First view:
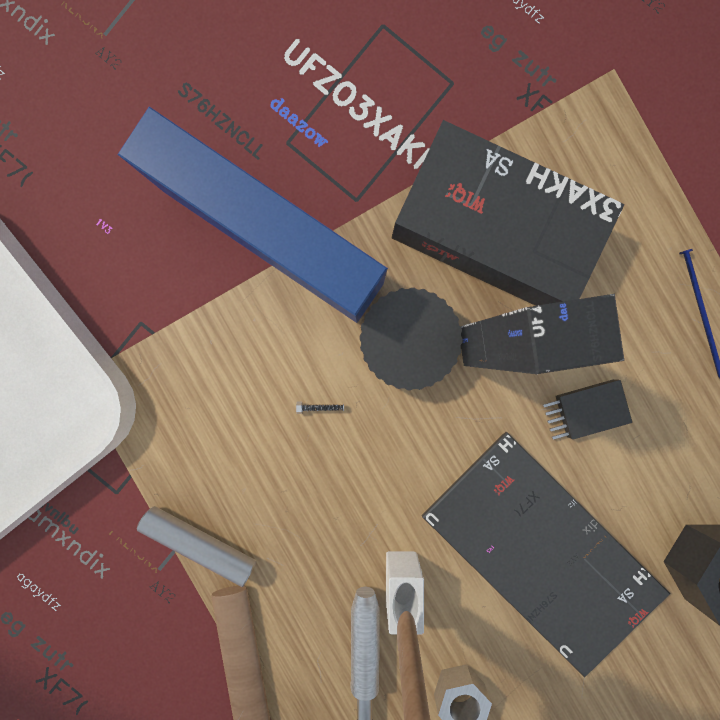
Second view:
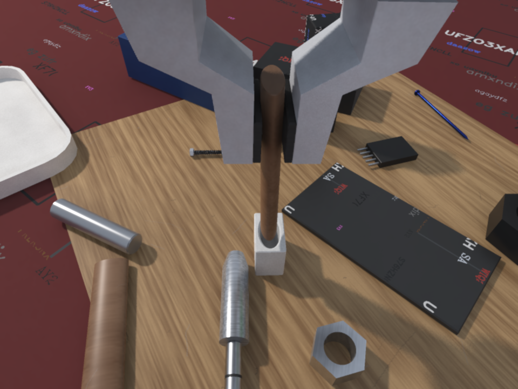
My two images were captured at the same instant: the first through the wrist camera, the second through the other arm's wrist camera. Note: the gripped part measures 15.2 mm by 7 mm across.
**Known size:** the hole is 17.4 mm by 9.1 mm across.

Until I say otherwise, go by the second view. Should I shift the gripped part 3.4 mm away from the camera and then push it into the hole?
Yes. It's already straight, so go ahead.

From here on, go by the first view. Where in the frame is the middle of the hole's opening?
(406, 606)

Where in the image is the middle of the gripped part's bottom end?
(406, 631)

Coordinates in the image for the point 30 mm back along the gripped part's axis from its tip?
(415, 710)

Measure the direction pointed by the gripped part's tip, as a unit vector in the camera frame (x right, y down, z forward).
[0.03, -0.04, 1.00]

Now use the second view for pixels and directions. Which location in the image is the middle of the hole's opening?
(269, 231)

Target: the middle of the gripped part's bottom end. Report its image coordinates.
(268, 225)

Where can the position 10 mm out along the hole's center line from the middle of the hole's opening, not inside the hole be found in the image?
(270, 217)

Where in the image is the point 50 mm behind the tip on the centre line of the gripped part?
(271, 134)

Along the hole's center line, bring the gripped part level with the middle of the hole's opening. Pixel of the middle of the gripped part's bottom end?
(267, 237)

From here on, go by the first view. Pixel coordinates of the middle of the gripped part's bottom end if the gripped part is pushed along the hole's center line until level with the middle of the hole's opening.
(404, 615)

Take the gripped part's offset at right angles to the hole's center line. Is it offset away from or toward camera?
Away

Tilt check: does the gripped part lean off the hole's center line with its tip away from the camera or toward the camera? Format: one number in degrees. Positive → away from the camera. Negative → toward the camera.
-1
